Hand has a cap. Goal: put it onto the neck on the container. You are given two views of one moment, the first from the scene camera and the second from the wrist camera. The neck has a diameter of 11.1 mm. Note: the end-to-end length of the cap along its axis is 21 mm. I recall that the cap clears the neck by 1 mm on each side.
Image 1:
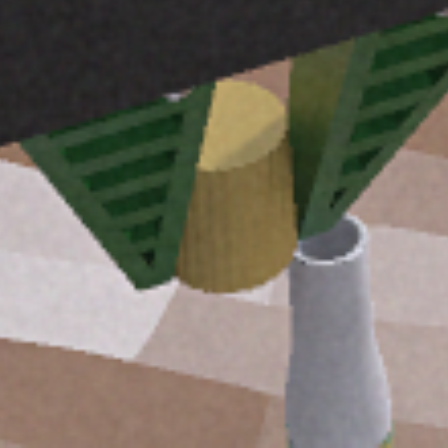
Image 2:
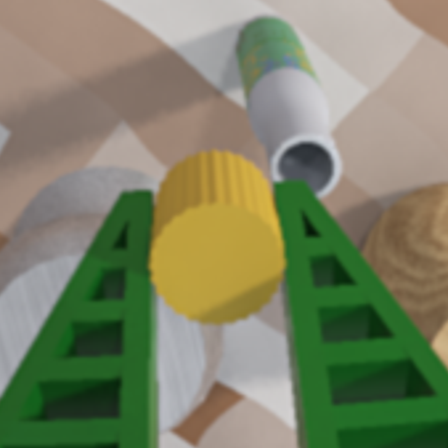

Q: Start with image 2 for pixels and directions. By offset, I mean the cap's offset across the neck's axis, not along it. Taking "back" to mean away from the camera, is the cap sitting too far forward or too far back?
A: too far back
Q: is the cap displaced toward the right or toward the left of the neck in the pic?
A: toward the left
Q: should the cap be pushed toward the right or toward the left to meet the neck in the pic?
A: toward the right
